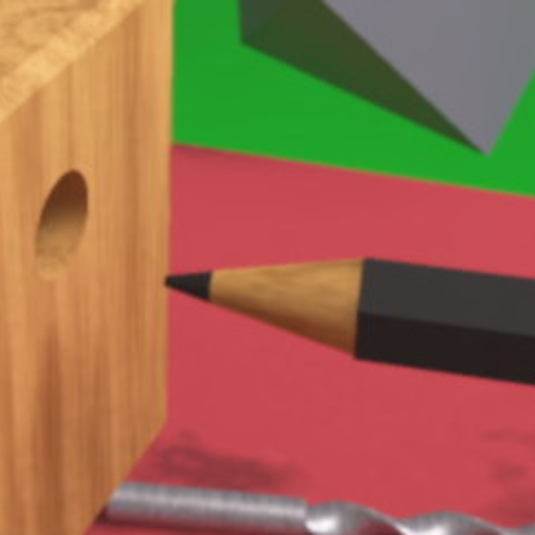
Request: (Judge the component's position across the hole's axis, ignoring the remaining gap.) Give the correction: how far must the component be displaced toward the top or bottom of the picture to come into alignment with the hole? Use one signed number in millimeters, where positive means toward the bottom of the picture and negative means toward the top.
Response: -2.3 mm
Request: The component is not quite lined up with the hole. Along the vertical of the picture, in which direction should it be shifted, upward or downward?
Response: Upward
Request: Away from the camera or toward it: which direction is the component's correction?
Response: Toward the camera.
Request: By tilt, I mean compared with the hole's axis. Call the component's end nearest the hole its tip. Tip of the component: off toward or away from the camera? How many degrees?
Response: Toward, 11°
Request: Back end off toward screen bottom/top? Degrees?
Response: Toward screen top, 8°
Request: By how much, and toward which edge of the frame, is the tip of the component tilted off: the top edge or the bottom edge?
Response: 8° toward the bottom edge
